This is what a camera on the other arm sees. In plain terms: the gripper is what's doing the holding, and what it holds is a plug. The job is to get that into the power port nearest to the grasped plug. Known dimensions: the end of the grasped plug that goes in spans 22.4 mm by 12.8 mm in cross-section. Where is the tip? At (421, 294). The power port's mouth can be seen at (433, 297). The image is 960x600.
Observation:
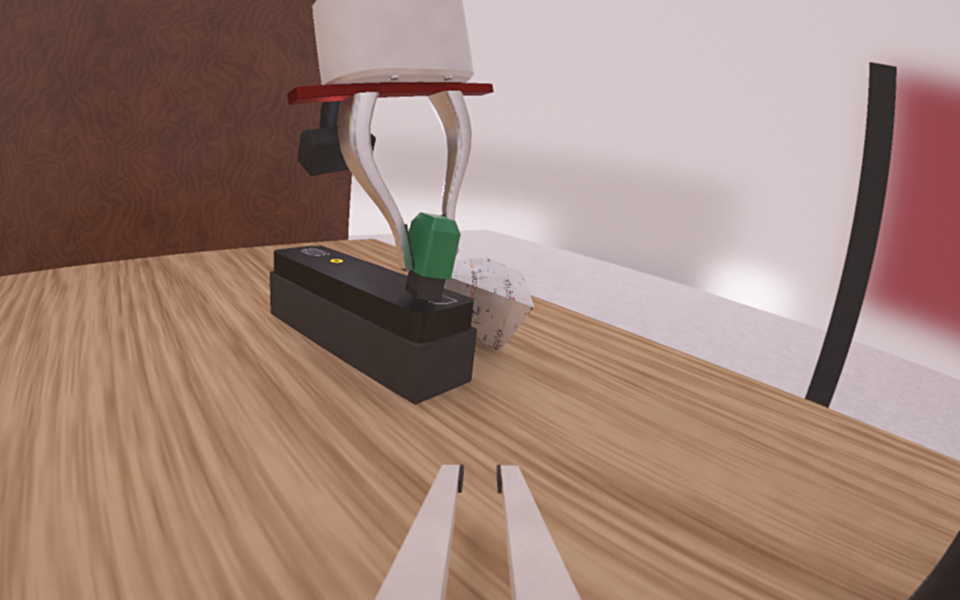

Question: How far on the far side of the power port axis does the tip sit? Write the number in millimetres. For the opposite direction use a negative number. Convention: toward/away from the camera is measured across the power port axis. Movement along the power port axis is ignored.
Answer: -9
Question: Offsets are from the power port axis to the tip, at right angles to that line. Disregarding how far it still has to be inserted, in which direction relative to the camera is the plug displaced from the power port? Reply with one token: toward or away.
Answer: toward
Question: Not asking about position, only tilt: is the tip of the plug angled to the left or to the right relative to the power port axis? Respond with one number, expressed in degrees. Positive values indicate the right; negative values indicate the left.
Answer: -7.1
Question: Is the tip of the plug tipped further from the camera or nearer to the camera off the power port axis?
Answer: Nearer
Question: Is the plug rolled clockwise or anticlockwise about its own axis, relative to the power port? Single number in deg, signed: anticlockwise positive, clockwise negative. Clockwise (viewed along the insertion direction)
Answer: -18.4
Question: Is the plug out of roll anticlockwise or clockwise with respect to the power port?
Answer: Clockwise
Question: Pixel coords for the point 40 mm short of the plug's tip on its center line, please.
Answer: (436, 221)
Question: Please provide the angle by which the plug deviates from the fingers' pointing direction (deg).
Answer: 21.3 degrees
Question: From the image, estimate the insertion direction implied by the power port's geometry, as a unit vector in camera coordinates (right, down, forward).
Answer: [-0.10, 0.95, 0.29]
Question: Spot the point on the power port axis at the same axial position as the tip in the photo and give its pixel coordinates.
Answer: (434, 291)
